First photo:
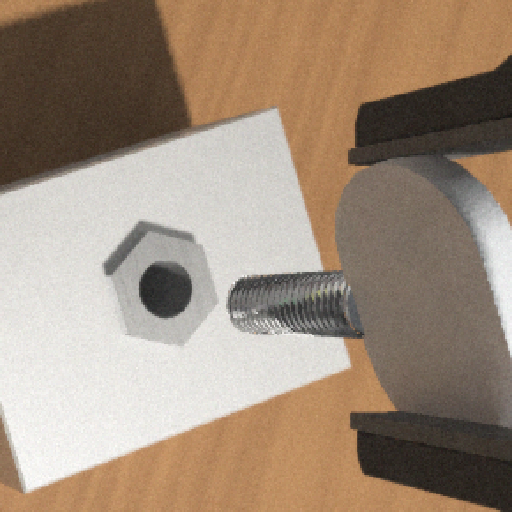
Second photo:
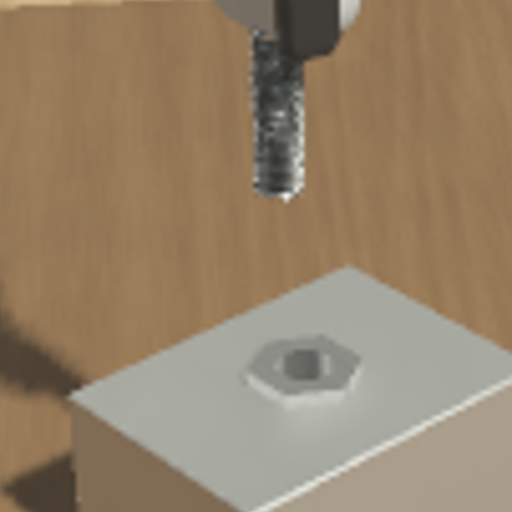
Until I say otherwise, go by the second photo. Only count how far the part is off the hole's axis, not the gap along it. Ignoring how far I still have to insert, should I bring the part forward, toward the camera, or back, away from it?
I should bring it back.
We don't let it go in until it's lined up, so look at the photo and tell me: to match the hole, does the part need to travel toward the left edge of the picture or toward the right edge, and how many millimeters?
Toward the right edge, 2.7 mm
